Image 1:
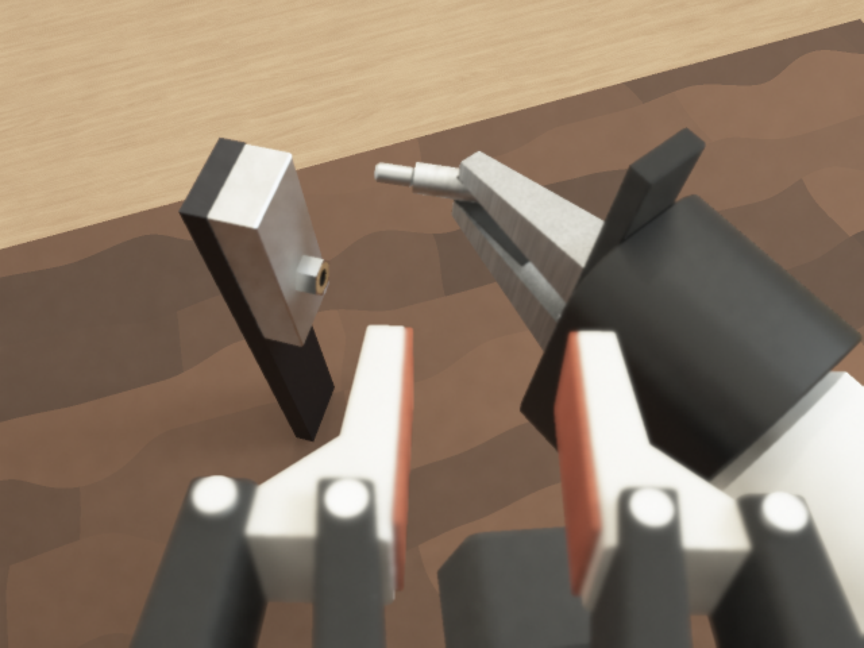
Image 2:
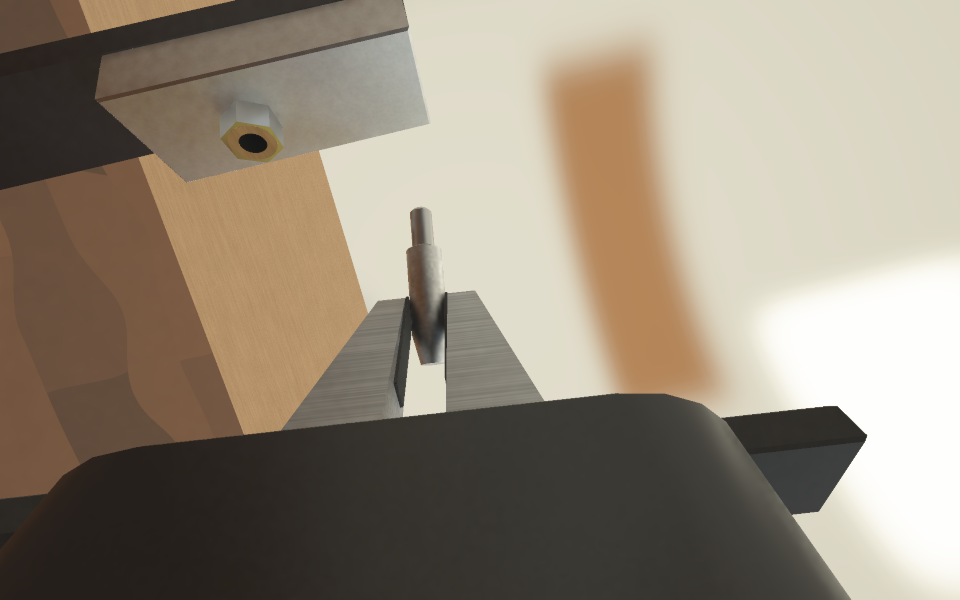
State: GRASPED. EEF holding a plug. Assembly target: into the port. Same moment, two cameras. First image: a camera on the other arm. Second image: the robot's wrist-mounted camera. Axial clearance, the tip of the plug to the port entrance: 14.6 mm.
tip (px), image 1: x=375, y=171
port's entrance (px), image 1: x=322, y=277
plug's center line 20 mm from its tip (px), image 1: x=446, y=182
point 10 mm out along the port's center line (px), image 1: x=353, y=284
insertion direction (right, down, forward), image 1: [-0.96, -0.22, 0.19]
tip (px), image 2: x=420, y=210
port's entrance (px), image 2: x=253, y=143
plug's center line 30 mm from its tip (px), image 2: x=429, y=326
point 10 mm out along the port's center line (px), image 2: x=254, y=177
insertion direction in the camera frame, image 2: [-0.24, -0.89, 0.39]
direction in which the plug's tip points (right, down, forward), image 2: [-0.11, -0.97, 0.23]
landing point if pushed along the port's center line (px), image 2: x=410, y=166
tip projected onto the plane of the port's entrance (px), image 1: x=326, y=162
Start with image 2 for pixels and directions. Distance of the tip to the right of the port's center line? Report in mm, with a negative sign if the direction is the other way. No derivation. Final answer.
35.7
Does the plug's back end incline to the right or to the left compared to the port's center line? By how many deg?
left, 5.4°
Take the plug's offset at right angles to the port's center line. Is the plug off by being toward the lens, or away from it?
Away from the lens, 9.7 mm.
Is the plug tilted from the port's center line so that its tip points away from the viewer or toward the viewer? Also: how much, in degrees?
toward, 11.7°
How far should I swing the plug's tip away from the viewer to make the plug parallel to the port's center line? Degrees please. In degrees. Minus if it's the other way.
11.7
